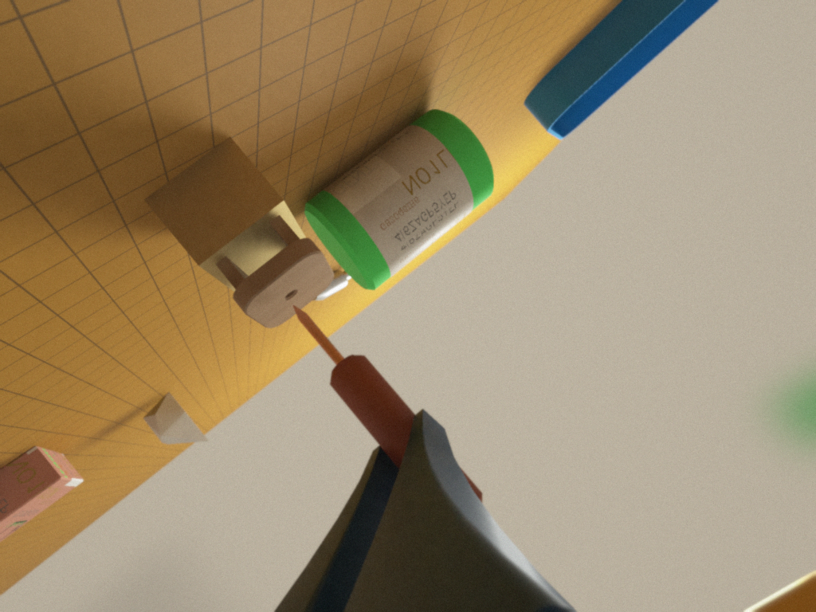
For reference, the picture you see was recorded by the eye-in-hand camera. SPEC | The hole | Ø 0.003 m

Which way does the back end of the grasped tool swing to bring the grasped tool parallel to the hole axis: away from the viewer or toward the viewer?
away
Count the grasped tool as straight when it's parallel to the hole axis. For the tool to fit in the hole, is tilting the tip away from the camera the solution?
No
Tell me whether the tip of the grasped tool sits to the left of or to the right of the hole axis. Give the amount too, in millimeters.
1.2 mm left
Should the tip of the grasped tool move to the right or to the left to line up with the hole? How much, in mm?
1.2 mm right
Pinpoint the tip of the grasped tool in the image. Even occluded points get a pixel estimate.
(293, 305)
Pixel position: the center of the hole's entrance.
(291, 295)
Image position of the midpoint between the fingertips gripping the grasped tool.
(408, 437)
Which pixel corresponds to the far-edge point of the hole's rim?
(292, 296)
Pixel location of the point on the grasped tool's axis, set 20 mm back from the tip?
(345, 367)
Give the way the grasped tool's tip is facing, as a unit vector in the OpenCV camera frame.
[-0.65, -0.72, 0.23]
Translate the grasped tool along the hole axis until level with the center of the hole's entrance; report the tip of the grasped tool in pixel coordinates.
(287, 298)
